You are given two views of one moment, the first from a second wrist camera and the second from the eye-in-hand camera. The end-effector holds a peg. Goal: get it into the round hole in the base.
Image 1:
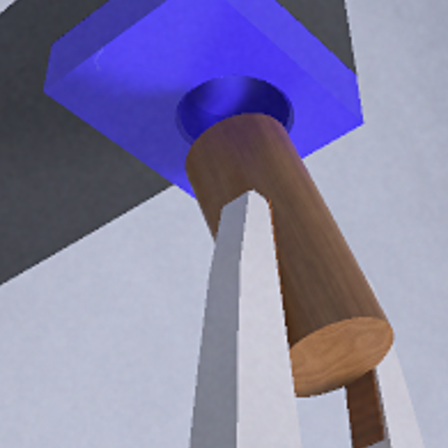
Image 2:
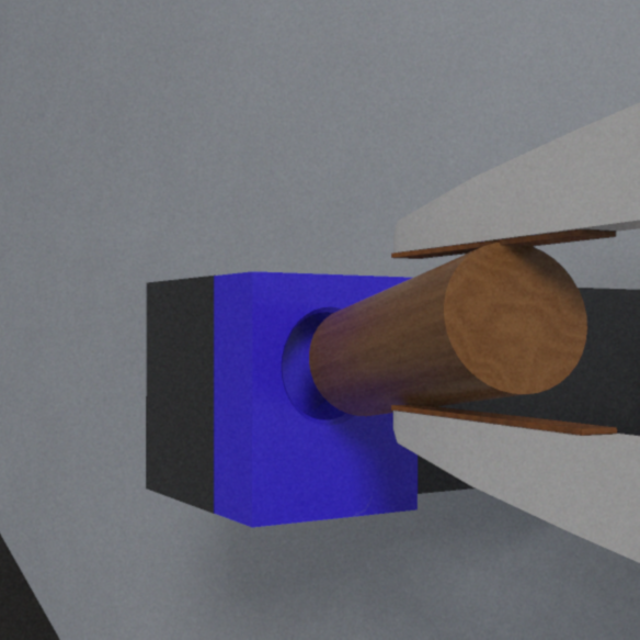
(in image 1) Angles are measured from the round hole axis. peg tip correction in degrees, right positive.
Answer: 17.9

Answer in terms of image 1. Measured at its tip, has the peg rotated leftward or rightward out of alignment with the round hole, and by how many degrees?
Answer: Leftward, 17.9°

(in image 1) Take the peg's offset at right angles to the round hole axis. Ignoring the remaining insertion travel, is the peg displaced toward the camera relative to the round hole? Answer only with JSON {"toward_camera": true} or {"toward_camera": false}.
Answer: {"toward_camera": false}

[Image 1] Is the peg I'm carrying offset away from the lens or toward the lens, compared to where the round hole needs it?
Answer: It's offset away from the lens.

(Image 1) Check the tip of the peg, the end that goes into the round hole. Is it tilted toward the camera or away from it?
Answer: Away from it
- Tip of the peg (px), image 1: [237, 155]
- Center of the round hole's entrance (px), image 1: [234, 118]
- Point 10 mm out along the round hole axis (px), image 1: [235, 165]
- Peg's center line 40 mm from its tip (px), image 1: [333, 358]
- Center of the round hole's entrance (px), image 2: [330, 366]
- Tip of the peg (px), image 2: [361, 361]
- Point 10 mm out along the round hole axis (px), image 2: [372, 368]
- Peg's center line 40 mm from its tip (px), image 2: [516, 316]
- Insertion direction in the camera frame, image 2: [-0.41, 0.01, 0.91]
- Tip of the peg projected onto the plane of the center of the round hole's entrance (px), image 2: [332, 359]
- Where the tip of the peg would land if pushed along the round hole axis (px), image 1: [236, 123]
